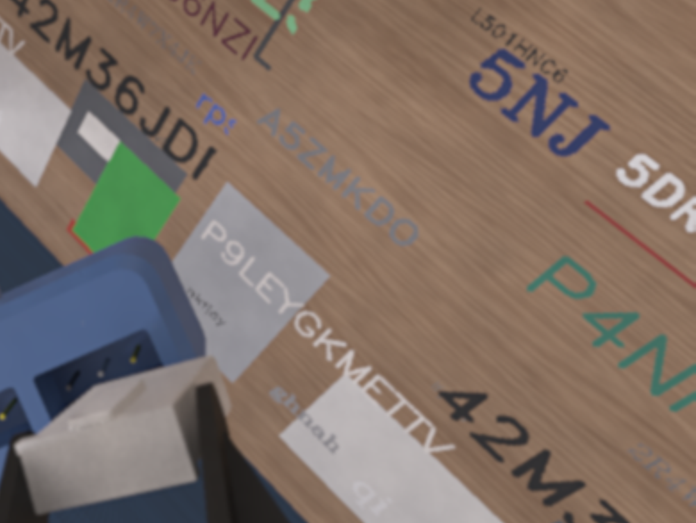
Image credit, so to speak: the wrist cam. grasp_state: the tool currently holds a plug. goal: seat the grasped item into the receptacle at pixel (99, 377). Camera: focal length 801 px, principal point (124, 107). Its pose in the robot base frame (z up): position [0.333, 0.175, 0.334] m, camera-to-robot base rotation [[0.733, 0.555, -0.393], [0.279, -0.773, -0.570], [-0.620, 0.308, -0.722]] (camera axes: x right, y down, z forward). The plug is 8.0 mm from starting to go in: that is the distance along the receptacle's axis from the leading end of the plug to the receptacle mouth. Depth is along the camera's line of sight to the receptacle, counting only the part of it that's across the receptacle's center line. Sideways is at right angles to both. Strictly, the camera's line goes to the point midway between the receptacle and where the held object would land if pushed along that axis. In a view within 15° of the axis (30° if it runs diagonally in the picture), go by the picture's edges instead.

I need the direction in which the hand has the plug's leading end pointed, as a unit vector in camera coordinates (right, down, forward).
[0.34, 0.01, 0.94]

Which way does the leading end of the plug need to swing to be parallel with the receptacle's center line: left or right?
left

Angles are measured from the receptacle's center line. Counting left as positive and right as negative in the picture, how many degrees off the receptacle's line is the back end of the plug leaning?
11.5°

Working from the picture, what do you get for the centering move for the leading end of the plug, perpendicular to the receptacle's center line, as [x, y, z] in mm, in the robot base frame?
[-8.5, -3.8, 5.6]

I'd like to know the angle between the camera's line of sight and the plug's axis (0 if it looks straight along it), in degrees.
25.6

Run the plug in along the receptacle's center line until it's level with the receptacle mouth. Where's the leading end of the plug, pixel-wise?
(165, 380)

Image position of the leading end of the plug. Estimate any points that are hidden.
(160, 397)

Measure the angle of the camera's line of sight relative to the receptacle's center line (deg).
20.3

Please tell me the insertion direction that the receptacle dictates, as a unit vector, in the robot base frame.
[-0.29, -0.54, -0.79]

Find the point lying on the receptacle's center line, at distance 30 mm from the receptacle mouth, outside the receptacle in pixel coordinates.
(60, 453)

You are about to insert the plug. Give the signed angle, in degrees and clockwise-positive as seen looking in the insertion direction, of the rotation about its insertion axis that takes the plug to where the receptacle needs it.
-5.3°

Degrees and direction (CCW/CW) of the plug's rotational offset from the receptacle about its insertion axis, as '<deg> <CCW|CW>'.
5.3 CW

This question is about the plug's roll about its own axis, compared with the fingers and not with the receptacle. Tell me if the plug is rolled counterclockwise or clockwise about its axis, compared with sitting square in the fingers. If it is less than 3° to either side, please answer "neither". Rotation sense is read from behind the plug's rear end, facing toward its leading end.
neither

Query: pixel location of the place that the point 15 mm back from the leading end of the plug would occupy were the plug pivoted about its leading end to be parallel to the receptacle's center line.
(150, 436)

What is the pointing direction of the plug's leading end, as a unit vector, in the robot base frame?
[-0.11, -0.45, -0.89]

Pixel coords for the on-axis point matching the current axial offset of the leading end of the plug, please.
(90, 393)

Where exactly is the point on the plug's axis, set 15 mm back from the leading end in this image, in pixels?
(127, 433)

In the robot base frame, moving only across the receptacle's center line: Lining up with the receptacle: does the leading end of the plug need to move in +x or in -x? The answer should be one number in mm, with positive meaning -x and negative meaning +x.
8.5

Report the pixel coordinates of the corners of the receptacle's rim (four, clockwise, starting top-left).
(31, 377), (146, 327), (168, 376), (53, 426)

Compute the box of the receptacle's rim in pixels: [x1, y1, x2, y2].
[31, 327, 168, 426]

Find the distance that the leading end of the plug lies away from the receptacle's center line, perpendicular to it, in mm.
10.9
